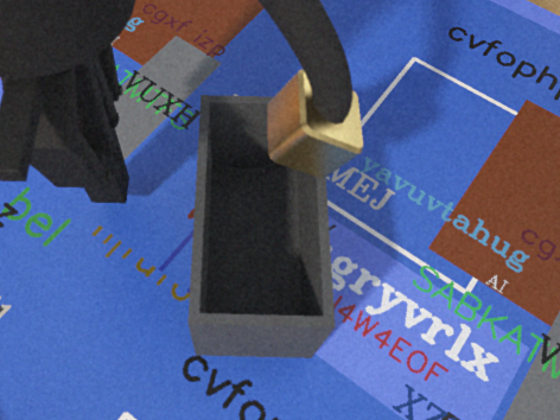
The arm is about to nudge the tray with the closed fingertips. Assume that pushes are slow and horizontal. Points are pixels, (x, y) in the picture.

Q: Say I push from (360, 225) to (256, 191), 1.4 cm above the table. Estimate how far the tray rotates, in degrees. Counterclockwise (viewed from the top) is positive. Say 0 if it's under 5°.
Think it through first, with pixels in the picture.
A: In the picture, it goes mostly left.
The center of mass is at (256, 232). Projected to the push's height, it's at (255, 241).
The push's line passes above the center of mass.
Pushing left, above the center of mass, turns it counterclockwise.
Answer: 24
